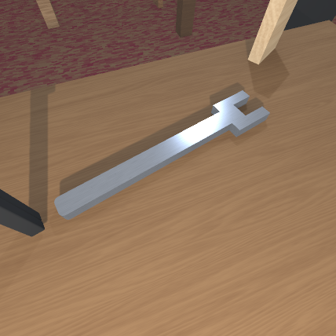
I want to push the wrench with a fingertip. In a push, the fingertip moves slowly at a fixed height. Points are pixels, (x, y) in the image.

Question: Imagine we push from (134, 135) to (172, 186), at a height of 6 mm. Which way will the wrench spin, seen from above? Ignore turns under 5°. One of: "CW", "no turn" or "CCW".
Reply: CCW
